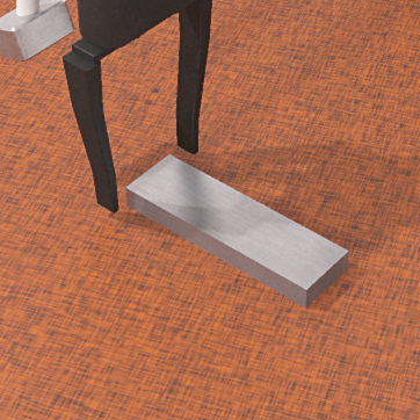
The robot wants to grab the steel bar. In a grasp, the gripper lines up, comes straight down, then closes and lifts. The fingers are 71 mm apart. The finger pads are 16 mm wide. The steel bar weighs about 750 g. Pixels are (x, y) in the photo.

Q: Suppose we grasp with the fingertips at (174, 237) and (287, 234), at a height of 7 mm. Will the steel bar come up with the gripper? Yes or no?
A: No
